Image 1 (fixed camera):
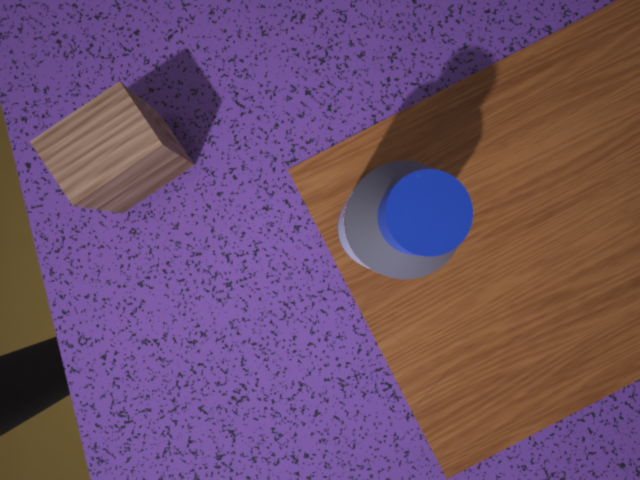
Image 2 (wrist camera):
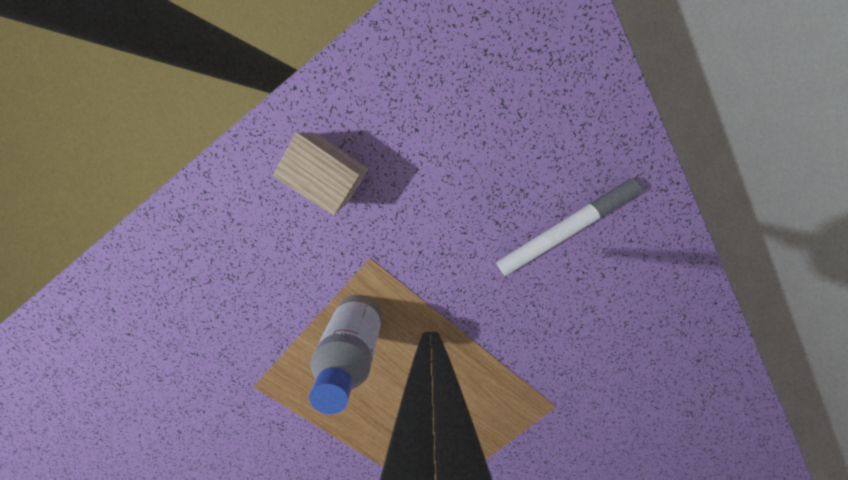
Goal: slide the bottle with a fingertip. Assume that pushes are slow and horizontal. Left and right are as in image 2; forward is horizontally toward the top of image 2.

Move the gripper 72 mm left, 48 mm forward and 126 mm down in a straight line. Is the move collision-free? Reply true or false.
false
